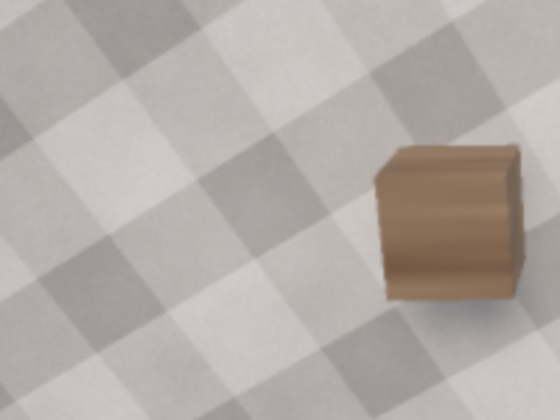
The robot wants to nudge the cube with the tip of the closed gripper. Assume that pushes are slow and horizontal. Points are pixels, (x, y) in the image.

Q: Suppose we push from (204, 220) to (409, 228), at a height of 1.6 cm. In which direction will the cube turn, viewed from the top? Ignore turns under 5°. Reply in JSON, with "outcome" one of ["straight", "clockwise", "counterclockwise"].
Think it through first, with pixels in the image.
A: In the image, it goes mostly right.
The center of mass is at (454, 220). Projected to the push's height, it's at (450, 229).
The push's line passes through the center of mass.
Pushing right, through the center of mass, slides it with almost no turn.
Answer: {"outcome": "straight"}
